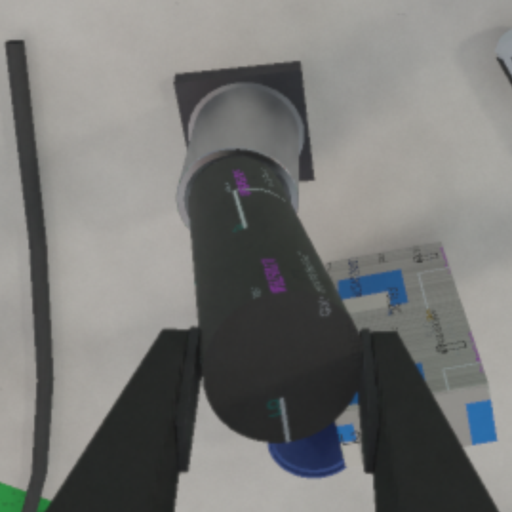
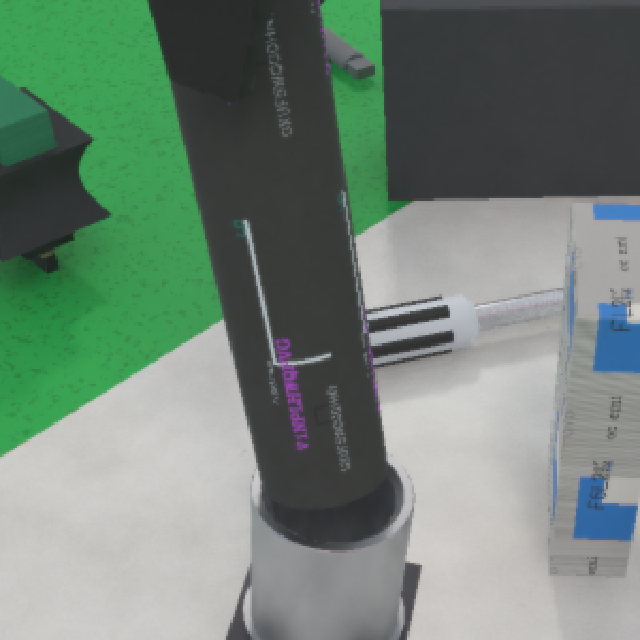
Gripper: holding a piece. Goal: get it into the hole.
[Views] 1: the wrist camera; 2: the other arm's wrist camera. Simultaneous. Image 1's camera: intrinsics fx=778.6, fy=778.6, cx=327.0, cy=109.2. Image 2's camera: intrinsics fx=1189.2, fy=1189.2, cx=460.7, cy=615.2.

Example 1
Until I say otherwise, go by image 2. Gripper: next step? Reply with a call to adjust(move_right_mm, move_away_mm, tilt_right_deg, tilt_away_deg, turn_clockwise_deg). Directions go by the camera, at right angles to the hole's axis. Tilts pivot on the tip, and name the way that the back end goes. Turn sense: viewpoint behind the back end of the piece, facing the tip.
adjust(2.3, -0.8, 12, -13, 0)
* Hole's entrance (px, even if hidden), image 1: (237,201)
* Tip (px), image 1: (236,203)
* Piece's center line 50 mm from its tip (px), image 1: (252,258)
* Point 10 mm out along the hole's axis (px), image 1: (235,218)
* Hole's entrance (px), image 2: (333,490)
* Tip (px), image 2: (325,473)
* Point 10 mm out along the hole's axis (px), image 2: (335,461)
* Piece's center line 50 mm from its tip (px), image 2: (288,280)
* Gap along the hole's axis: 5.0 mm
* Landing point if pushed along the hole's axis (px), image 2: (324,487)
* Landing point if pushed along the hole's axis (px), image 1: (237,195)
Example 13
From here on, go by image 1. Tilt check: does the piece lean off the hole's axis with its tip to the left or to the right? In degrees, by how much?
Left, 7°
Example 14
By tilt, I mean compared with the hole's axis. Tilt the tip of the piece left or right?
Right
